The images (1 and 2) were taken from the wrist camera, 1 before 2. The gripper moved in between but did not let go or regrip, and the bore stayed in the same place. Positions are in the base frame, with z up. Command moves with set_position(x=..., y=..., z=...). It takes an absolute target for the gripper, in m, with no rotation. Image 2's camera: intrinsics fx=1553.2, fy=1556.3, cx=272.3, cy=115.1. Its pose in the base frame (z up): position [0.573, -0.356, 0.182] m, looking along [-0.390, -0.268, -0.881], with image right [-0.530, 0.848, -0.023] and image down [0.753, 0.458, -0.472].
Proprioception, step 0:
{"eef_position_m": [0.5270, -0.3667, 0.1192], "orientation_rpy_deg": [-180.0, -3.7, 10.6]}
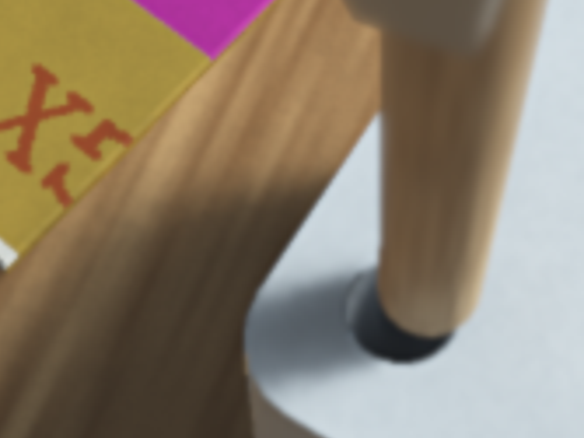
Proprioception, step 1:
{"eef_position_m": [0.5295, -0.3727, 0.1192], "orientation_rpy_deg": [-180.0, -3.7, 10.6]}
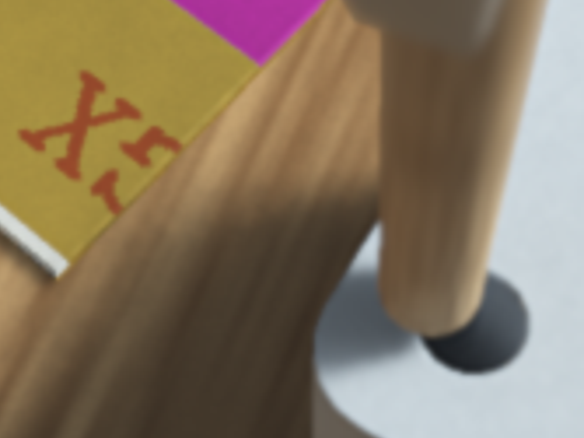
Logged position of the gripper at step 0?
[0.5270, -0.3667, 0.1192]

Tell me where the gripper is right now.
[0.5295, -0.3727, 0.1192]

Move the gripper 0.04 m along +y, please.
set_position(x=0.5295, y=-0.3327, z=0.1192)
